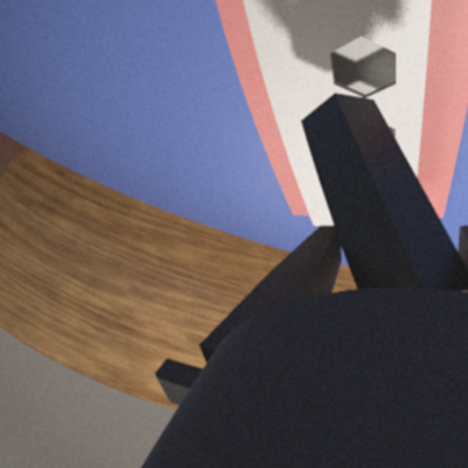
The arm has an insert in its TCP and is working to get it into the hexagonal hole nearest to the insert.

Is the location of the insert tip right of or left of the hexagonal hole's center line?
left
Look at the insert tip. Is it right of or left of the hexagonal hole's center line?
left
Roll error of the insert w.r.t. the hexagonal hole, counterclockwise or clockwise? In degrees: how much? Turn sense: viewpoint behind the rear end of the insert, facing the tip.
counterclockwise, 0.9 degrees
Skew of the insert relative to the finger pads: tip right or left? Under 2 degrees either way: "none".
left
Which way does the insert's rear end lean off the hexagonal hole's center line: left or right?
right
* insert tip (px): (340,125)
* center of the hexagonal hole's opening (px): (363,69)
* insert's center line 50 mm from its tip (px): (378,215)
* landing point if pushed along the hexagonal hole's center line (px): (352,64)
